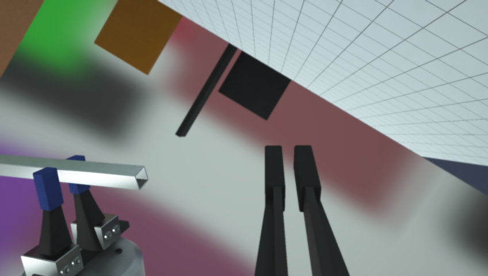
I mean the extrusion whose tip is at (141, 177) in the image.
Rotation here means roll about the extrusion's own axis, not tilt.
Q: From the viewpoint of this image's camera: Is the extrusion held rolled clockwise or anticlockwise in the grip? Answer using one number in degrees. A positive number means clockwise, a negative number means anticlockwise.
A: -13.7

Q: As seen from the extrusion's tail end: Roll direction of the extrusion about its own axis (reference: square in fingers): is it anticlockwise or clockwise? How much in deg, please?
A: clockwise, 13.7°

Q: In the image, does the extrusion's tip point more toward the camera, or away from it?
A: toward
